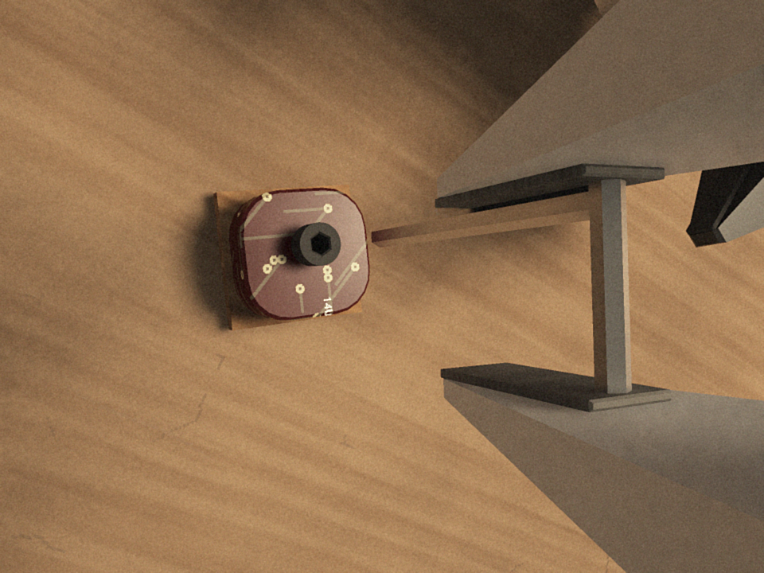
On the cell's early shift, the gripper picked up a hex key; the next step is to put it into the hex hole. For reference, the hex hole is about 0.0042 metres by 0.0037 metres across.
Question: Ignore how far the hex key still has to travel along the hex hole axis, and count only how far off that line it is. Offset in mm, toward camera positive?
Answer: -3.5 mm
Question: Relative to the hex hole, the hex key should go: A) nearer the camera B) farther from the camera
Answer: A
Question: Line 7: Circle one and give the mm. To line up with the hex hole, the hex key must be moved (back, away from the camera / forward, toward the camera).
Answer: Forward, toward the camera, 3.5 mm
